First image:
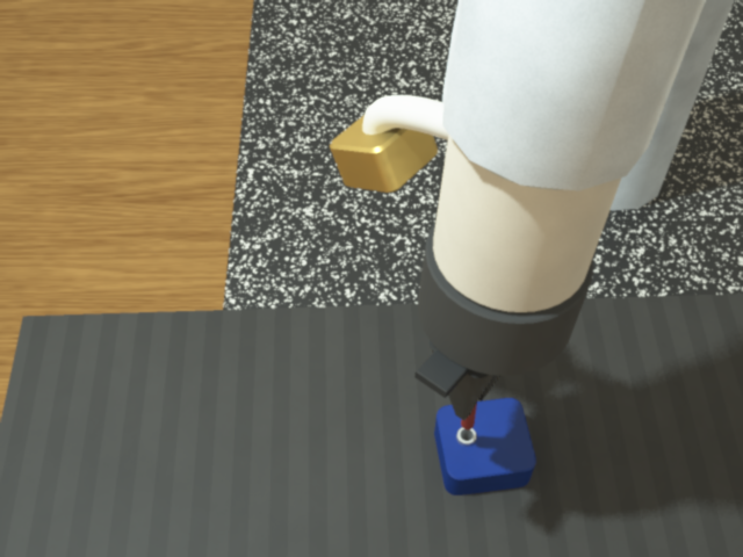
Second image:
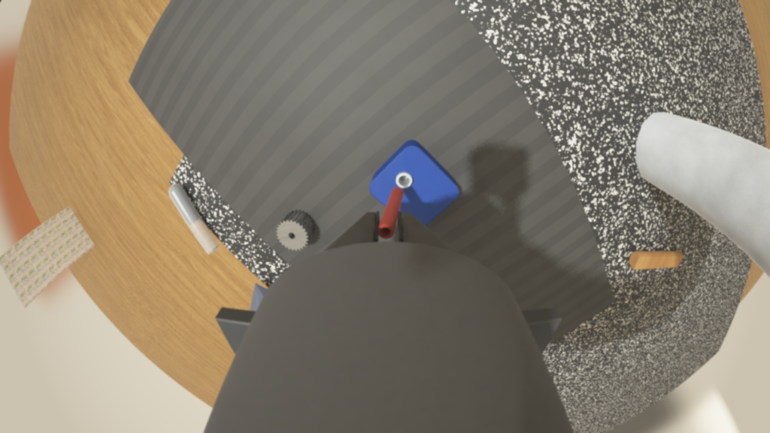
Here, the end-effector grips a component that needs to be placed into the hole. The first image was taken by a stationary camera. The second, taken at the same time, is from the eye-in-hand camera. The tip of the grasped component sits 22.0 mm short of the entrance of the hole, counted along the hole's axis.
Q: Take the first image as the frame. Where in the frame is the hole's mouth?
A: (466, 434)

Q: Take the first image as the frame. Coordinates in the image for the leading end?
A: (467, 423)

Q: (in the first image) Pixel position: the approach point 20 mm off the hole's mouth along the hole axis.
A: (469, 420)

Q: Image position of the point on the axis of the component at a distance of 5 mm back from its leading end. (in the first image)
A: (468, 420)

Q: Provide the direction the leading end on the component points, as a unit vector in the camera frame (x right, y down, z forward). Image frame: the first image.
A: [0.04, 0.53, 0.85]

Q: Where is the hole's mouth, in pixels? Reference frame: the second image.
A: (403, 180)

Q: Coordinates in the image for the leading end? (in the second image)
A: (397, 192)

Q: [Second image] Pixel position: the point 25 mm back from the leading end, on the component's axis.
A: (392, 208)

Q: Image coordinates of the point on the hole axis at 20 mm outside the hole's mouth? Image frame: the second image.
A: (403, 190)

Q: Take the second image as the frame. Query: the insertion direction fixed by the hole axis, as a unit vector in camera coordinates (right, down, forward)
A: [0.07, -0.45, 0.89]

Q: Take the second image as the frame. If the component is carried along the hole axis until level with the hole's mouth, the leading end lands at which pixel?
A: (398, 181)

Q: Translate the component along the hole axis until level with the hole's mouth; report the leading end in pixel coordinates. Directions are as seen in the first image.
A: (464, 439)

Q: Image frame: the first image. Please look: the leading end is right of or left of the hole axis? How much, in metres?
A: 0.0008 m left

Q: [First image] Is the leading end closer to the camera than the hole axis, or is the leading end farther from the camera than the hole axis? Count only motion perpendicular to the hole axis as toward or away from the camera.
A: Closer

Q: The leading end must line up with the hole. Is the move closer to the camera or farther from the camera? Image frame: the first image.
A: Farther

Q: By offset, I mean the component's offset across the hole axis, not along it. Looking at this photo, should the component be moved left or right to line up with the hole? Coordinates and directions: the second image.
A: It should be moved right.

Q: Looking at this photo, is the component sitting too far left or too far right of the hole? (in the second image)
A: It's sitting too far left.
